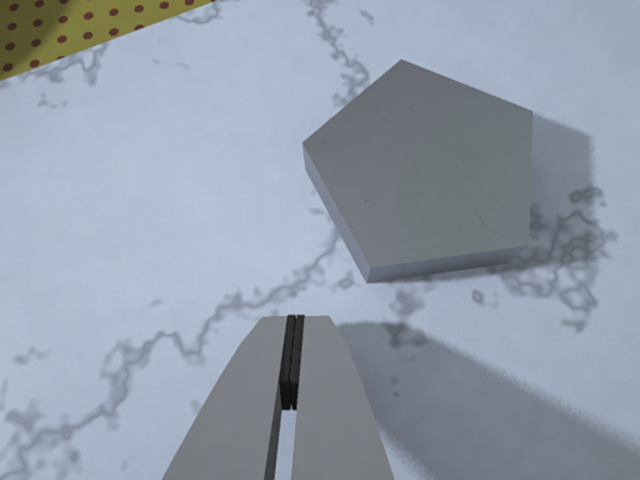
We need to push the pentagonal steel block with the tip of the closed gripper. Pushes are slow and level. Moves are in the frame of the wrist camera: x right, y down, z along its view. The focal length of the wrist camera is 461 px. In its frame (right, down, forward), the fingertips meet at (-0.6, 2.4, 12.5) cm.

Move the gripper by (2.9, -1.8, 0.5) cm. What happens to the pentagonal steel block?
It slides, and turns counterclockwise by about 5° (seen from above).

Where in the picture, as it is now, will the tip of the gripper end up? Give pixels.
(401, 261)

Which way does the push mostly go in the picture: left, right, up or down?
right

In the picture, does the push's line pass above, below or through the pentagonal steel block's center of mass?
Below it

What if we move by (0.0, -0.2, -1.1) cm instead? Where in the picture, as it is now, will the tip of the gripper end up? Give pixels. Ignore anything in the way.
(294, 327)

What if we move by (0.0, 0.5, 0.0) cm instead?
(297, 346)

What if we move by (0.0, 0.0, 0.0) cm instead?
(297, 327)
